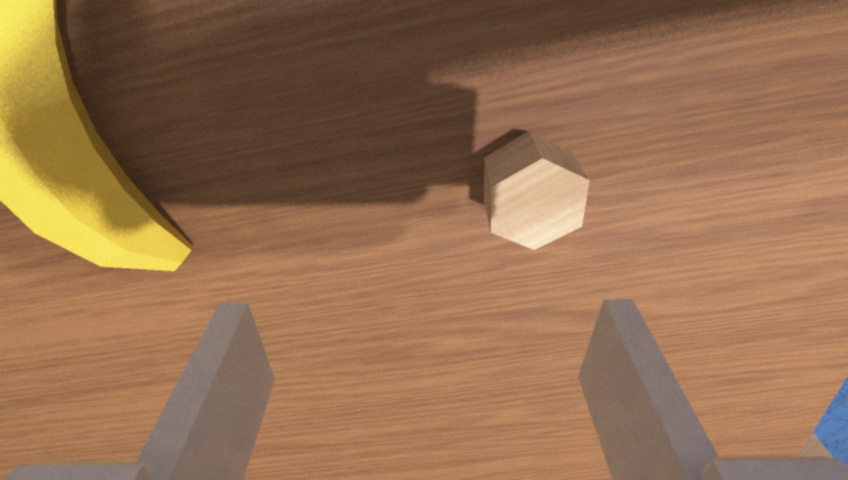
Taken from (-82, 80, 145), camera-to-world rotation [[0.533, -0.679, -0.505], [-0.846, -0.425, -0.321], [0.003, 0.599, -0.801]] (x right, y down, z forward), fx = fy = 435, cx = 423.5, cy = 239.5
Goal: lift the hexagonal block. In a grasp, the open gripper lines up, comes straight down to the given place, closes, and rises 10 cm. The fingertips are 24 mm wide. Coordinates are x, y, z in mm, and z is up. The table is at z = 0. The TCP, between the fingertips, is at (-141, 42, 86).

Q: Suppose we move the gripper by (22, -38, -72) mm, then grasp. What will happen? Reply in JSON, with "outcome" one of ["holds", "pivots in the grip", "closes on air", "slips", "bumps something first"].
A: {"outcome": "holds"}

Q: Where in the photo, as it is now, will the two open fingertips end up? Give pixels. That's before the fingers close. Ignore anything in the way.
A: (453, 178) and (650, 176)

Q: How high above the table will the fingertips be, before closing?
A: 14 mm
